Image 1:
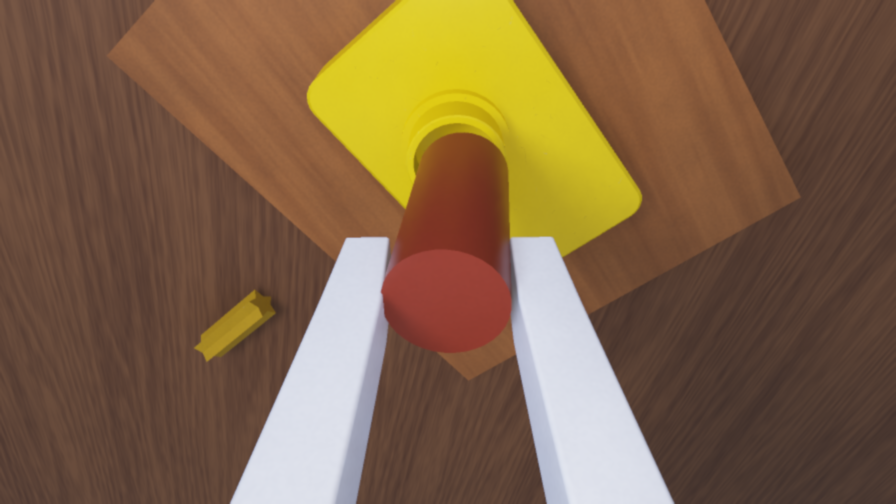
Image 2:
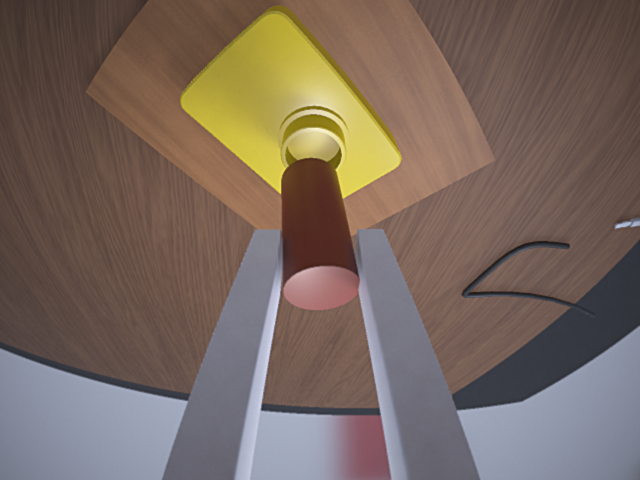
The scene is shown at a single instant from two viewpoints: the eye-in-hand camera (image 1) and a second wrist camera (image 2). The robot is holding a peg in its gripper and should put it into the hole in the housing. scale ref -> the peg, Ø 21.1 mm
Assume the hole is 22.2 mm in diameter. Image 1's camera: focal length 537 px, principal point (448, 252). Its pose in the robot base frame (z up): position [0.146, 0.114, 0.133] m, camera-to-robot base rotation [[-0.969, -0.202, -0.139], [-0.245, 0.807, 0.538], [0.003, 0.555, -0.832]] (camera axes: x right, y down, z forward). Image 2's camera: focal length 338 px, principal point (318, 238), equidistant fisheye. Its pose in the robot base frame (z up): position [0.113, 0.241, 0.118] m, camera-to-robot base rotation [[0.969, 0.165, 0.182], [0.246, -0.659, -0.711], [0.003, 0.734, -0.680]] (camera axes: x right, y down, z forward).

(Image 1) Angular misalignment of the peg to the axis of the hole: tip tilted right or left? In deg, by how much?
5° right
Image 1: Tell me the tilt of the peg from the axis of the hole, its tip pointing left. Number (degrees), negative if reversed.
-5
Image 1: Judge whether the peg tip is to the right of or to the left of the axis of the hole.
Right
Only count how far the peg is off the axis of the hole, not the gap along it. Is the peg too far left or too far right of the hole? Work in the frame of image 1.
right
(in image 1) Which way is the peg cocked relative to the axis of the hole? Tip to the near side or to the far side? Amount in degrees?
0°
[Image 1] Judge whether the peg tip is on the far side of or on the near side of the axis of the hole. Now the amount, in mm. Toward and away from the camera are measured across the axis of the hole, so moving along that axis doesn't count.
3.0 mm to the near side
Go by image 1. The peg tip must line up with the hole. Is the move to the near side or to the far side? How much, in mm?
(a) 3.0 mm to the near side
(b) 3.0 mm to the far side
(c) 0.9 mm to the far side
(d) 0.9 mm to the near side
b
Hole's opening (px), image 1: (456, 164)
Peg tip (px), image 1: (463, 175)
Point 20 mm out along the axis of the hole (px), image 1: (458, 201)
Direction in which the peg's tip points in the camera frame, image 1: [0.08, -0.55, 0.83]
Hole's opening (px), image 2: (313, 155)
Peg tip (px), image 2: (309, 181)
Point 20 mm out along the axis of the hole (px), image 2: (313, 187)
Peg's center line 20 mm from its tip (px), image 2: (314, 218)
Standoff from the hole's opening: 12.6 mm
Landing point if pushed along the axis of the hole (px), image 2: (310, 162)
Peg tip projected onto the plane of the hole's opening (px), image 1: (461, 153)
